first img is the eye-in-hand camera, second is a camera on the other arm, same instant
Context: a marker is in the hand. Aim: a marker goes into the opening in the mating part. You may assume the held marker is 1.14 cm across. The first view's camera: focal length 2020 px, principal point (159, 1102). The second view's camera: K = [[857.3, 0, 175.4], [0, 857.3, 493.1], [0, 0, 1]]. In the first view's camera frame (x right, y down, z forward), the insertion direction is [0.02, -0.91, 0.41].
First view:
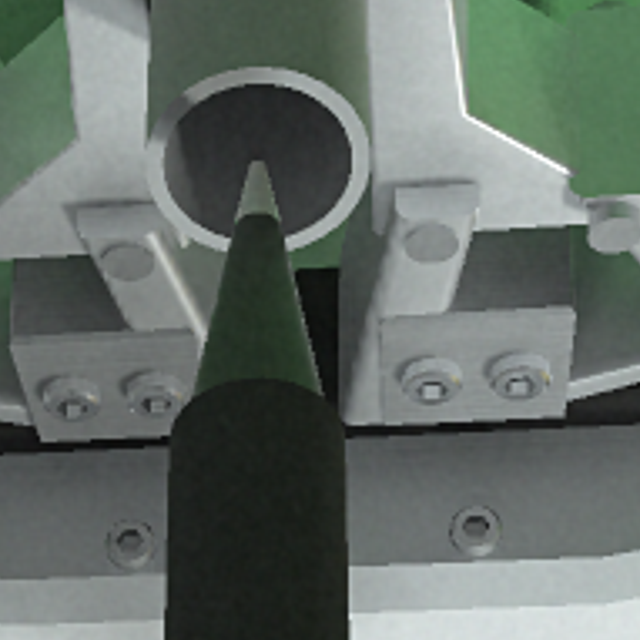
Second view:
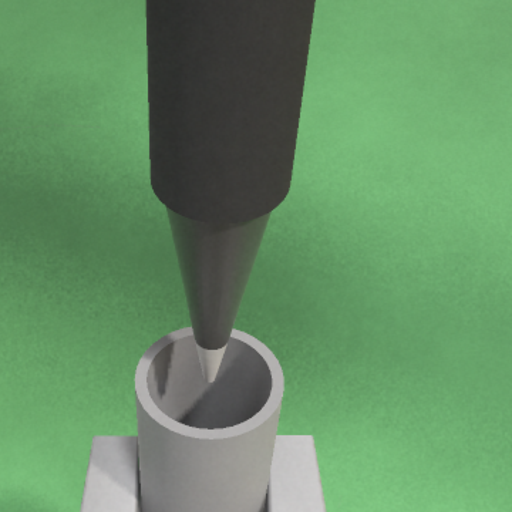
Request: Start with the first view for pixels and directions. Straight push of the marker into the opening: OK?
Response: Yes. It's lined up and straight, so guide it straight in.
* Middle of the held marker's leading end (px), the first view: (257, 167)
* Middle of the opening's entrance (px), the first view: (257, 165)
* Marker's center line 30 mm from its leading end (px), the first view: (257, 509)
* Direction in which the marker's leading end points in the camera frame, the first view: [0.02, -0.91, 0.41]
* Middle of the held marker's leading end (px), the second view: (209, 378)
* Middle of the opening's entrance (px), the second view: (209, 379)
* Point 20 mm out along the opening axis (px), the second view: (217, 224)
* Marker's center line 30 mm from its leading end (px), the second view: (223, 115)
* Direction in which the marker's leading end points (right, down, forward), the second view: [0.00, 0.55, 0.84]
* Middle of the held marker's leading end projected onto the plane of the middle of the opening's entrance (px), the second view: (209, 379)
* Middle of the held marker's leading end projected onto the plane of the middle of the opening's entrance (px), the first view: (257, 165)

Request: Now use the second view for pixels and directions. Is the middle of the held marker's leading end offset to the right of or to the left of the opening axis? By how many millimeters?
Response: 0.0 mm
